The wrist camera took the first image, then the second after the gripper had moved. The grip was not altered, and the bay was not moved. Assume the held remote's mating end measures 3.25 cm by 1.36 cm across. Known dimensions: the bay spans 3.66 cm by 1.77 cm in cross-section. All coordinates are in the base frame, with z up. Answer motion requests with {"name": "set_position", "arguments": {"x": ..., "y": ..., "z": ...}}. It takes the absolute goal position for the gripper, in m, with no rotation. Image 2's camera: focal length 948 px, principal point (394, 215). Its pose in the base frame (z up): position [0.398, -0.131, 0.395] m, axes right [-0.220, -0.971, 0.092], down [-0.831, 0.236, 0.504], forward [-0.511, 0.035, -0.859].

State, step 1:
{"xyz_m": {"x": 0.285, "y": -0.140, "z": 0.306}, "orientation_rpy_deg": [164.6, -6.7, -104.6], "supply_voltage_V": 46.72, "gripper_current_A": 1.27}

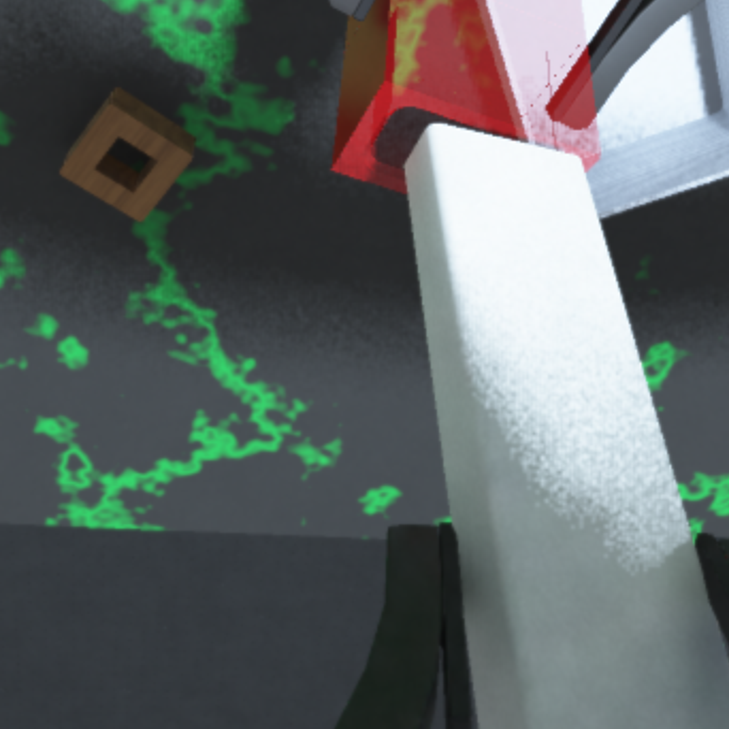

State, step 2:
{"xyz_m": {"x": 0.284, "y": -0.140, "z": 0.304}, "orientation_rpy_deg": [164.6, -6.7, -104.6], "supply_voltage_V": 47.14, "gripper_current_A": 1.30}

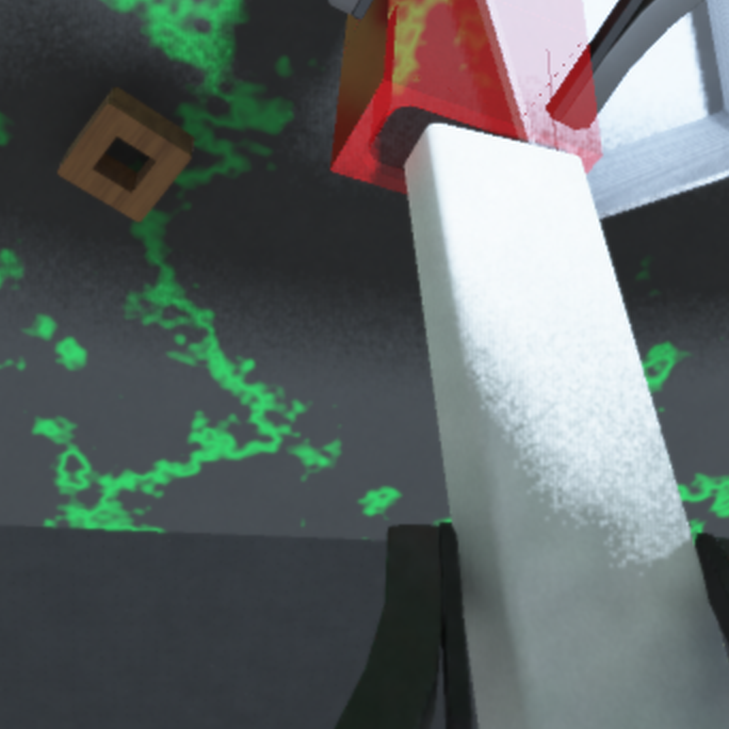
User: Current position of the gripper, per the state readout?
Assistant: {"x": 0.284, "y": -0.140, "z": 0.304}
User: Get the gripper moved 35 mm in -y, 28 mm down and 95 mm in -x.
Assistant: {"name": "set_position", "arguments": {"x": 0.189, "y": -0.175, "z": 0.276}}
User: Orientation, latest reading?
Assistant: [164.6, -6.7, -104.6]
